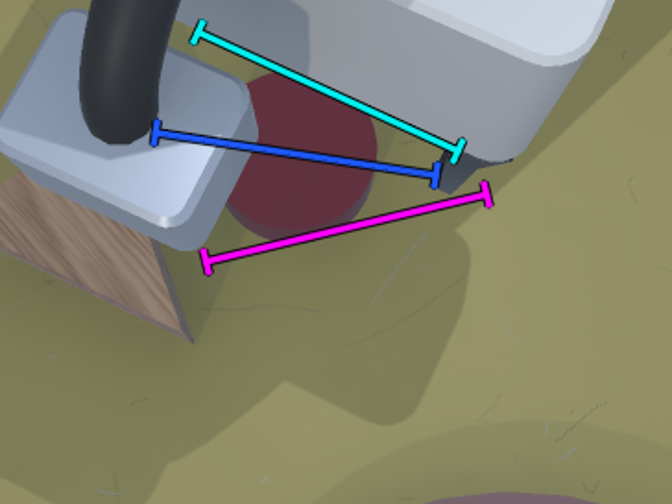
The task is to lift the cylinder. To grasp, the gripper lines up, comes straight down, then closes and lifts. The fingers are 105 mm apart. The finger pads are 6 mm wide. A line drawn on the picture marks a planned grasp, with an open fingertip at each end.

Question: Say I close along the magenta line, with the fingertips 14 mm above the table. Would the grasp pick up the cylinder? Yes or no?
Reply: No
